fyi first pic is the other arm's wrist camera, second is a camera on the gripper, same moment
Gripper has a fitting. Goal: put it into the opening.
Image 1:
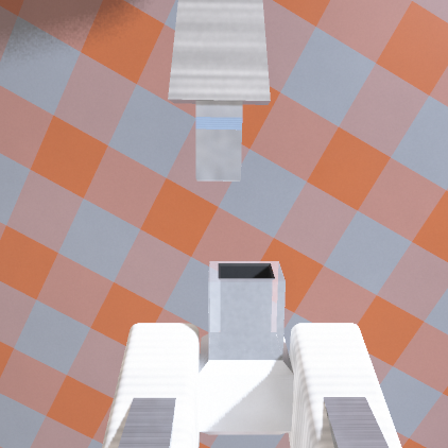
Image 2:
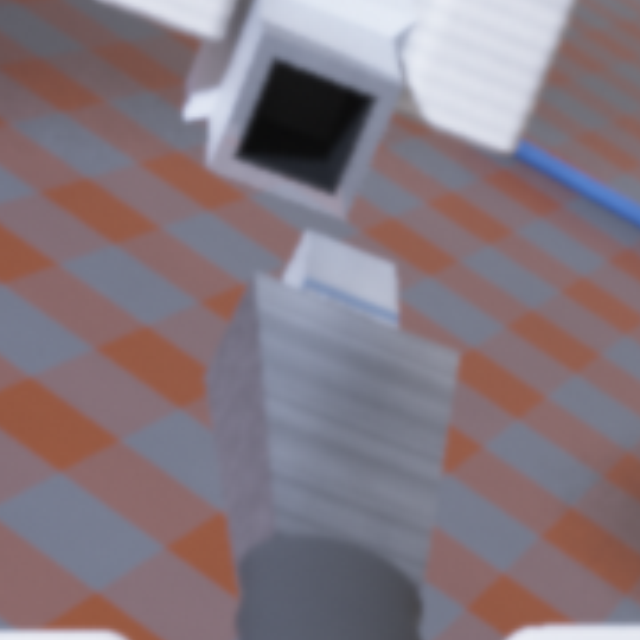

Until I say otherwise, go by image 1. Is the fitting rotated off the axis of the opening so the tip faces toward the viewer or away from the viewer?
Toward
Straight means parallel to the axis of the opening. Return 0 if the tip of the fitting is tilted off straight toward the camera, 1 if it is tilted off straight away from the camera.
0
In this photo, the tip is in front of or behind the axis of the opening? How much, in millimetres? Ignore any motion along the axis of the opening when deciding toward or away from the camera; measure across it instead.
5.6 mm behind
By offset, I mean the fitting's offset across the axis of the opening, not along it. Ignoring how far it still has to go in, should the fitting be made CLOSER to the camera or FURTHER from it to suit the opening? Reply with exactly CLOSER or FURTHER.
CLOSER
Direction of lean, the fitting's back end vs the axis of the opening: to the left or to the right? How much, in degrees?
1° right
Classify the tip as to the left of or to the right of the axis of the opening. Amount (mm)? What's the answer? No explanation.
3.9 mm left
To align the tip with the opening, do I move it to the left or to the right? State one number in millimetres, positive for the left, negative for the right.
-3.9
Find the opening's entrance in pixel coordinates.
(245, 270)
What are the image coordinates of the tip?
(219, 179)
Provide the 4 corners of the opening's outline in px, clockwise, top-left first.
(220, 263), (268, 263), (272, 278), (220, 278)
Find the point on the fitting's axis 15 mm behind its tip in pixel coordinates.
(220, 69)
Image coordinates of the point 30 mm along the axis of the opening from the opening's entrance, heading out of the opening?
(248, 42)
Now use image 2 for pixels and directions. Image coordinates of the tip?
(331, 284)
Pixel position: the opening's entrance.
(304, 128)
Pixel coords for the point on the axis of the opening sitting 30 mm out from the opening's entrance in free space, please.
(321, 302)
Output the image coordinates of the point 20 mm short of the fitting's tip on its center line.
(331, 443)
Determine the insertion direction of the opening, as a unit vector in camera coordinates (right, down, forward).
[-0.02, -0.53, 0.85]
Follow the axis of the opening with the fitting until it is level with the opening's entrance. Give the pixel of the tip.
(324, 217)
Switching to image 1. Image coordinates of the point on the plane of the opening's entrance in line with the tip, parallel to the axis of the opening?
(219, 260)
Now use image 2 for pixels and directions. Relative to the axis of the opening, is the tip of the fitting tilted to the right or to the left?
Right
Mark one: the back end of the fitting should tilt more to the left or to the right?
right
